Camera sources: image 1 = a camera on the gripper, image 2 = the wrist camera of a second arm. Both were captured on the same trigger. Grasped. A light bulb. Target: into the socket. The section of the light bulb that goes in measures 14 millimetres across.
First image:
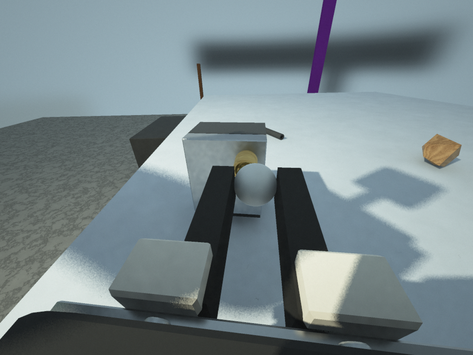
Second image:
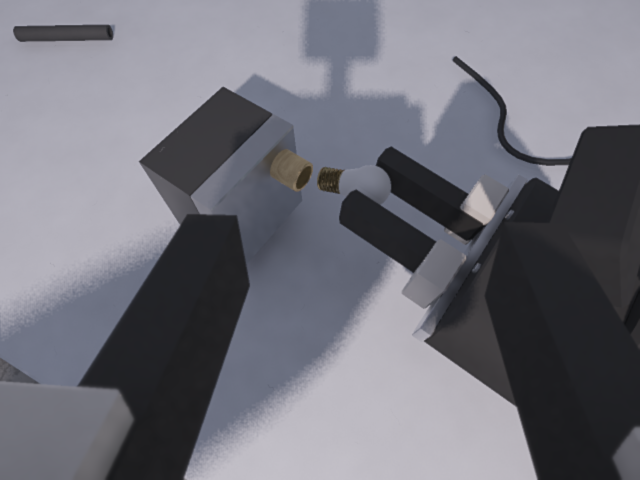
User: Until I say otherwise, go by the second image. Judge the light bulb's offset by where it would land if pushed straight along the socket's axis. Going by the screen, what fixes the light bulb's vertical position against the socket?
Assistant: Bring it lower
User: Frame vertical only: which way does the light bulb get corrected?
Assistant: Toward the bottom
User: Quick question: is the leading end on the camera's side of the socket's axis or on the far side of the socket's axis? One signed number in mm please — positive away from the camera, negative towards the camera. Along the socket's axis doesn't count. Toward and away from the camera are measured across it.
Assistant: -4.6
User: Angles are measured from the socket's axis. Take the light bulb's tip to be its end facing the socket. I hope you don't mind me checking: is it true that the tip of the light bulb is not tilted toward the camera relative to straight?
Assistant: Yes
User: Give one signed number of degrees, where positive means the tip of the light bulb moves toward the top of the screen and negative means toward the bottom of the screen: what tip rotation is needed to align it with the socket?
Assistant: 17.9
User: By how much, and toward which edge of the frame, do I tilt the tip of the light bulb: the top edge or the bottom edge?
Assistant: 17.9° toward the top edge
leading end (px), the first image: (246, 171)
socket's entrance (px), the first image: (244, 171)
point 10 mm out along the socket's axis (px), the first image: (243, 177)
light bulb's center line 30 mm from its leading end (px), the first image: (255, 185)
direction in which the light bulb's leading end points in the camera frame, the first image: [-0.10, -0.27, 0.96]
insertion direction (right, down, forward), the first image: [0.11, -0.52, 0.85]
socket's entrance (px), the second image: (303, 177)
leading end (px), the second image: (322, 178)
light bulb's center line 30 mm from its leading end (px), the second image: (371, 187)
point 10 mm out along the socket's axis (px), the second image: (317, 185)
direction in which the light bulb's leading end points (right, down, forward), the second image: [-0.88, -0.22, 0.43]
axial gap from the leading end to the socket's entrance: 12.0 mm
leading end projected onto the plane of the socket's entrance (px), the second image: (305, 168)
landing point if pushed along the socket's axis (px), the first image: (247, 163)
